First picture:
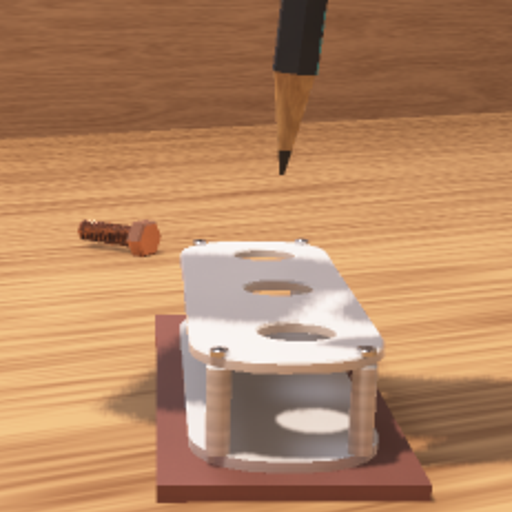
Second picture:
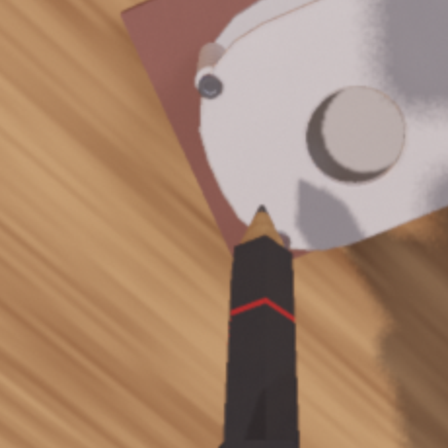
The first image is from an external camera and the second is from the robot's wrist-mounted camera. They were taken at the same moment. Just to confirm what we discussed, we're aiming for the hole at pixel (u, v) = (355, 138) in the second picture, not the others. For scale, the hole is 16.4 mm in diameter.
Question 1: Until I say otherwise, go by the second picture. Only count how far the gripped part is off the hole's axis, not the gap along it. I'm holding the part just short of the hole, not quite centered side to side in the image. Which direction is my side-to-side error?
Leftward.
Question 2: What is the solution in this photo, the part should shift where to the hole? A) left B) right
B
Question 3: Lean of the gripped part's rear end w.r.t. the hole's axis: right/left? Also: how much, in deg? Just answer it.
Left, 1 degree
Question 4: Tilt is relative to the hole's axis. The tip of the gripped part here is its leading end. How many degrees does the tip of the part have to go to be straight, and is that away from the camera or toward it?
5°, away from the camera
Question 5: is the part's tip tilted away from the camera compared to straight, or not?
no
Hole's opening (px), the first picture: [297, 330]
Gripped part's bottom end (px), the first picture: [281, 174]
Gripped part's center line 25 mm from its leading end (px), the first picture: [300, 31]
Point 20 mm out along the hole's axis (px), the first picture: [301, 233]
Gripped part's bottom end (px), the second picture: [261, 207]
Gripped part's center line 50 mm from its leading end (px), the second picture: [260, 393]
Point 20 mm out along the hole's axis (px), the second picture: [364, 175]
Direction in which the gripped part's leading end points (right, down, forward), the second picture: [-0.03, -0.58, 0.81]
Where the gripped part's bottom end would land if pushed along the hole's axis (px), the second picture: [260, 140]
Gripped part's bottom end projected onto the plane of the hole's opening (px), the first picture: [275, 349]
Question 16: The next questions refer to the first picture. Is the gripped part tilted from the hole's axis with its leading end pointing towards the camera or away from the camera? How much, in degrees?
Away, 2 degrees
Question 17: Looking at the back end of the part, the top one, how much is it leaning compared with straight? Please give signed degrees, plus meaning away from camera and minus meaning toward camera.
-2°
